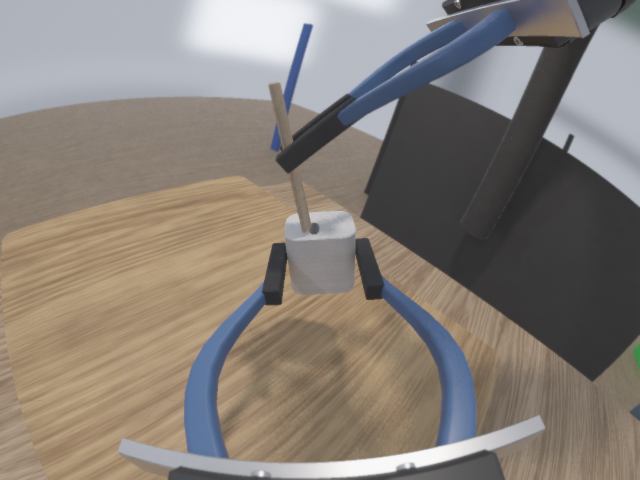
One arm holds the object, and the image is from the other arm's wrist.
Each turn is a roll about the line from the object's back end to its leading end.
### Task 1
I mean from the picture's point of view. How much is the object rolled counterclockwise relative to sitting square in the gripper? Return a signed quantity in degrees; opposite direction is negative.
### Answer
-14

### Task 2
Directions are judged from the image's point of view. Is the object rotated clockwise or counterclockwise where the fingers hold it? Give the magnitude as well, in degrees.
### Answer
clockwise, 14 deg

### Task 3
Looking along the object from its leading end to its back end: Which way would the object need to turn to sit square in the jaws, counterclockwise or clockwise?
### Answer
clockwise
